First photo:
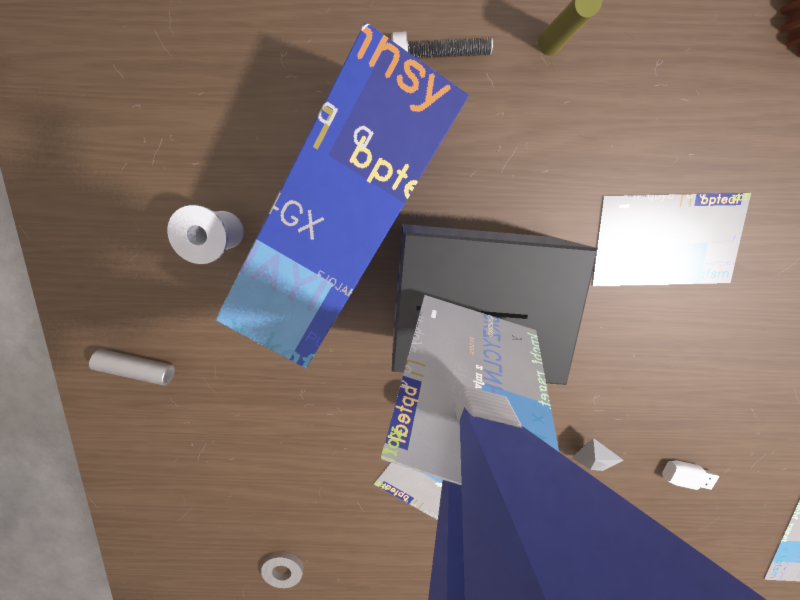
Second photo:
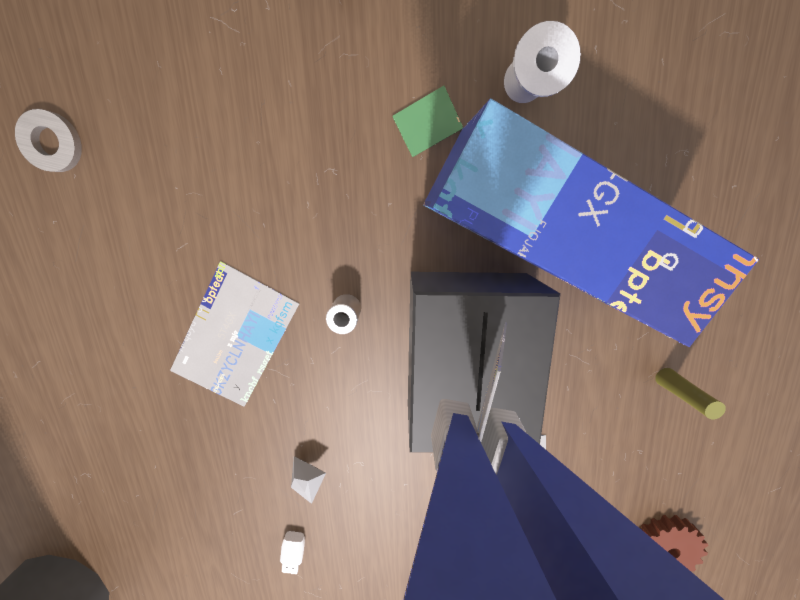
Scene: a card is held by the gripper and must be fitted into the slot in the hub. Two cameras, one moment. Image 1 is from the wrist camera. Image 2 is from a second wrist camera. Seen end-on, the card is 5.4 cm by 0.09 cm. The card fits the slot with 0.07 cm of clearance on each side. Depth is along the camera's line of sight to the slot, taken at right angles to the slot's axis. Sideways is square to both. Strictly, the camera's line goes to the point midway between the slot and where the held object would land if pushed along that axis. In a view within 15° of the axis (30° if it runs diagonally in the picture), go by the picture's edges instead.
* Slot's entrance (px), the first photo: (472, 312)
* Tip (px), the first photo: (479, 313)
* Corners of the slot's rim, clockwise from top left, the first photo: (416, 305), (527, 314), (527, 319), (416, 310)
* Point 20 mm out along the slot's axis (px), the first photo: (480, 326)
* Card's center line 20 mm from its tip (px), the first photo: (479, 339)
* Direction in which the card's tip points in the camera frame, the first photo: [0.20, -0.53, 0.83]
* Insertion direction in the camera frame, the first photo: [0.00, -0.27, 0.96]
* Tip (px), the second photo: (491, 374)
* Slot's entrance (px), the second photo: (481, 363)
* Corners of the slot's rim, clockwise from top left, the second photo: (483, 312), (488, 312), (480, 410), (475, 410)
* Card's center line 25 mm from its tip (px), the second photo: (488, 391)
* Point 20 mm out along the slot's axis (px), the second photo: (491, 382)
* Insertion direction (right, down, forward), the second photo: [0.00, -0.27, 0.96]
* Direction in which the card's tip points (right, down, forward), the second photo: [0.30, -0.09, 0.95]
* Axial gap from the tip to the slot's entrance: 10 mm
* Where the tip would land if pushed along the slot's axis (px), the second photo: (487, 365)
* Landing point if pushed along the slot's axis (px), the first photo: (475, 306)
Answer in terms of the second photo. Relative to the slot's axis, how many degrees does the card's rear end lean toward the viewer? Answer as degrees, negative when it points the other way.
17
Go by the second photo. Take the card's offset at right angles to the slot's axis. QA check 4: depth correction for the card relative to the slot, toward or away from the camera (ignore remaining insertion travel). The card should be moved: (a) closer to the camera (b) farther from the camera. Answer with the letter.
a
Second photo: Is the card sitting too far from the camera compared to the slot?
Yes
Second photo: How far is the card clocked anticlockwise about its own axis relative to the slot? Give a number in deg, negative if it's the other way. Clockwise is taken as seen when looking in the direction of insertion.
-11
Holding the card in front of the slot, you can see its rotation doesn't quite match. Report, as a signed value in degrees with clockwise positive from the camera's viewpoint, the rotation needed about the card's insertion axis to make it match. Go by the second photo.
-11 degrees
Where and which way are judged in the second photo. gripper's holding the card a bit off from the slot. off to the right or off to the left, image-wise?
to the right
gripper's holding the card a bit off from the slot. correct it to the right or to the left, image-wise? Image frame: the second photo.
to the left
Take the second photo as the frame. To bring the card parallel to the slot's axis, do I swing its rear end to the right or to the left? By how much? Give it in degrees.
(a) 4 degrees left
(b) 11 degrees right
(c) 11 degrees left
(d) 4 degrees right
b
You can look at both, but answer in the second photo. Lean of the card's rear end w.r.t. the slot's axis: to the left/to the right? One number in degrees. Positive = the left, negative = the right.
11
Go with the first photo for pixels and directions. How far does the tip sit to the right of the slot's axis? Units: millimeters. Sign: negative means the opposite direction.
1
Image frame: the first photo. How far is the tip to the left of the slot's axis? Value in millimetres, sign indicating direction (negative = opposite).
-1
